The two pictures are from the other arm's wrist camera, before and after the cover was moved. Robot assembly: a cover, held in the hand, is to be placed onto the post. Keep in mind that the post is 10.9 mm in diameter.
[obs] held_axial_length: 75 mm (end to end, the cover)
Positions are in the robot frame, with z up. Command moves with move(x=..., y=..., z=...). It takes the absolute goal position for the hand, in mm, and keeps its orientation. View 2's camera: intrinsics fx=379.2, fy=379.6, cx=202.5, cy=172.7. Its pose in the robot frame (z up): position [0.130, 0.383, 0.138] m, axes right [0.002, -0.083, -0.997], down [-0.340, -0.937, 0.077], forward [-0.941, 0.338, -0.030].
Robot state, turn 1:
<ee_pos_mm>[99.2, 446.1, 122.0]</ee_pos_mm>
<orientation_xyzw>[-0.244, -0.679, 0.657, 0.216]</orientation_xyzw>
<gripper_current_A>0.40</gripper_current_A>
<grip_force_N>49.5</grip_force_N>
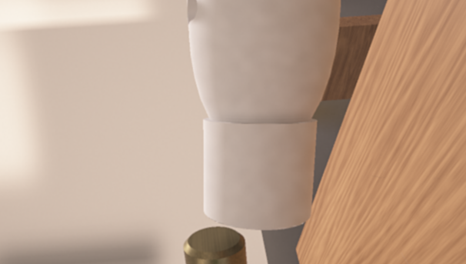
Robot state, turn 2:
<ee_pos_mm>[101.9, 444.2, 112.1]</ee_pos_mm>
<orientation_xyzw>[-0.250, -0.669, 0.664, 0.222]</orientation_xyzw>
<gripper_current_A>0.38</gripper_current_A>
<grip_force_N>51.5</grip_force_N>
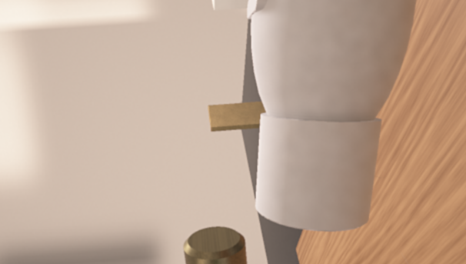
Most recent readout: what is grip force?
51.5 N
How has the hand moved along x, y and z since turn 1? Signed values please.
[2.7, -1.9, -9.9]
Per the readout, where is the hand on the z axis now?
112.1 mm
